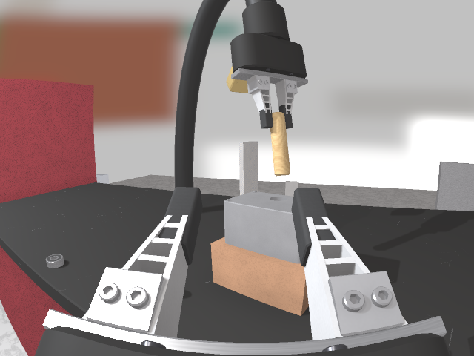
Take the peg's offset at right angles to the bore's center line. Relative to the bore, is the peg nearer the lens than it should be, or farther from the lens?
Farther
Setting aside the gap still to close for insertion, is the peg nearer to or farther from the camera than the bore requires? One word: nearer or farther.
farther
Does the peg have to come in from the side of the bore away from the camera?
Yes
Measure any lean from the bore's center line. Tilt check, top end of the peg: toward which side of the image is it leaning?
Left
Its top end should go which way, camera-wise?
Toward the camera.
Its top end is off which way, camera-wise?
Away from the camera.
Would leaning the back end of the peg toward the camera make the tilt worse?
No
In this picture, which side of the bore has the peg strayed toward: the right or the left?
It has strayed toward the right.
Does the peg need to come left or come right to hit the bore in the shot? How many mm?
Left, 4.2 mm
